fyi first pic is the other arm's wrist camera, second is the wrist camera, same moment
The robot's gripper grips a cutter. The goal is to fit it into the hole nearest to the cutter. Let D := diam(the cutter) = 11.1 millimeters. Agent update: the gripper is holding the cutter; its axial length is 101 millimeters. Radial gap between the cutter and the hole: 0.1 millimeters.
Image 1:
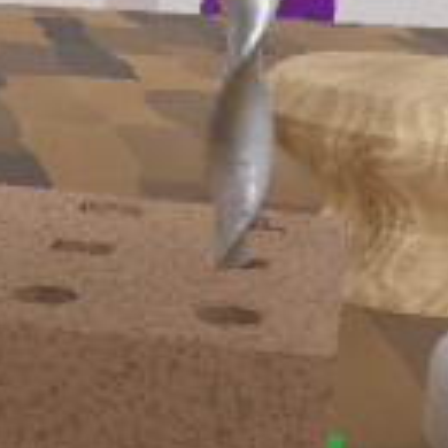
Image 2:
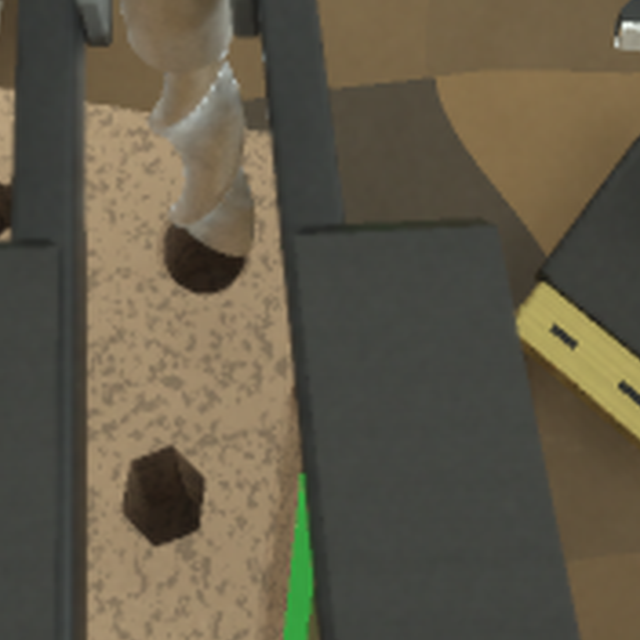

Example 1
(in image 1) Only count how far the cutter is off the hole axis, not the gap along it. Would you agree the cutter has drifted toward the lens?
Yes
